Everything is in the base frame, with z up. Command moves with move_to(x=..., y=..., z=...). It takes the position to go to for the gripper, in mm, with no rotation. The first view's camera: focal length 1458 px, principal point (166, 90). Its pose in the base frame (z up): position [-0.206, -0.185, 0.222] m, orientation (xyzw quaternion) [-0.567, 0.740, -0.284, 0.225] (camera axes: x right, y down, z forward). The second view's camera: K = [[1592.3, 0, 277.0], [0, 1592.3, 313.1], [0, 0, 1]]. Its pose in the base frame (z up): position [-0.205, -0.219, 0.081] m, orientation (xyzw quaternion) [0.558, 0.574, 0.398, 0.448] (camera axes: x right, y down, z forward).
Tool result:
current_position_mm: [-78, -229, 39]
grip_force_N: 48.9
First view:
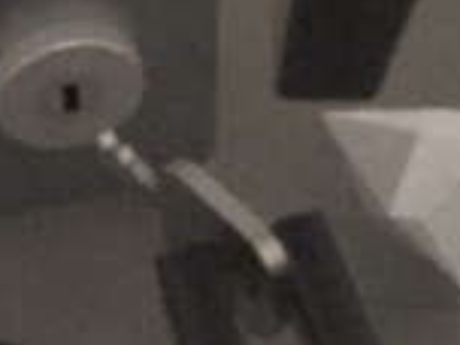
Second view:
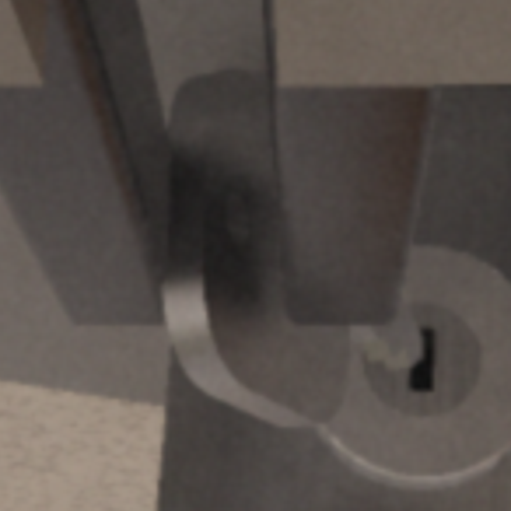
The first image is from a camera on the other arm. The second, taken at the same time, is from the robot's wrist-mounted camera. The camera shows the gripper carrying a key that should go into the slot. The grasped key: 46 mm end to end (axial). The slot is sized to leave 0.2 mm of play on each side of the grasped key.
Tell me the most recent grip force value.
48.9 N
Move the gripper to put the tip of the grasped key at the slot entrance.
move_to(x=-67, y=-227, z=37)
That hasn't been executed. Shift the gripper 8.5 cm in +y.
move_to(x=-78, y=-144, z=39)
